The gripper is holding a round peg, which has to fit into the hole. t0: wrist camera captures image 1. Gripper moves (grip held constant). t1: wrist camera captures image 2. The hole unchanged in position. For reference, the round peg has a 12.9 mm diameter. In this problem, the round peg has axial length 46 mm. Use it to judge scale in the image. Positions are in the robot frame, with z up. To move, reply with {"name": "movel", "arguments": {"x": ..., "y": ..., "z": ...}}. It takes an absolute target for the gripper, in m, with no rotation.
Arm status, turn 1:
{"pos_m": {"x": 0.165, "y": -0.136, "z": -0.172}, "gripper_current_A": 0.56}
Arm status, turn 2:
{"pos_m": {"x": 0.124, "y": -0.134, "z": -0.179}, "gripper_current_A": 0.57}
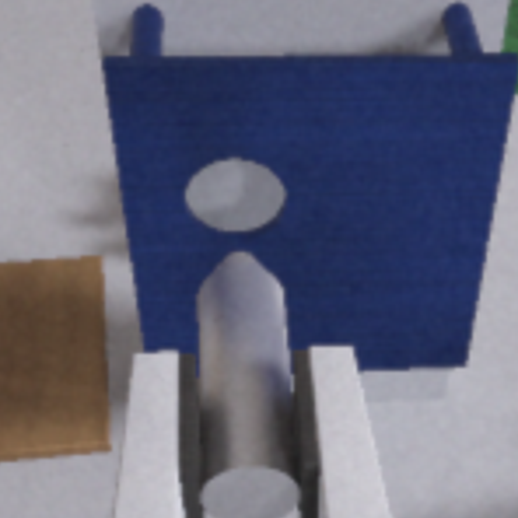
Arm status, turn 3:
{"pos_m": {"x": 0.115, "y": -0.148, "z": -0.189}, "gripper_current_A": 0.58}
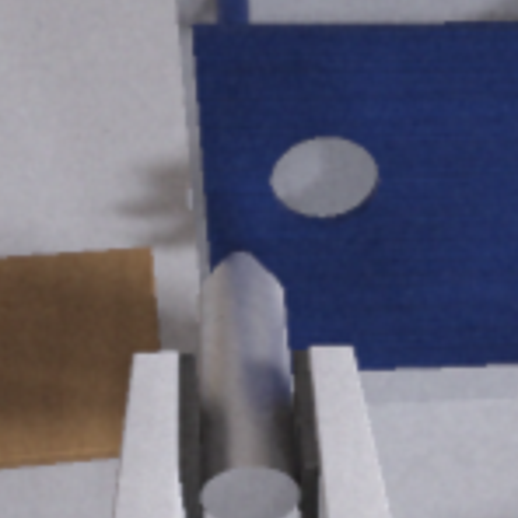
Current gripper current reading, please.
0.58 A
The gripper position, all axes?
{"x": 0.115, "y": -0.148, "z": -0.189}
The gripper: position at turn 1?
{"x": 0.165, "y": -0.136, "z": -0.172}
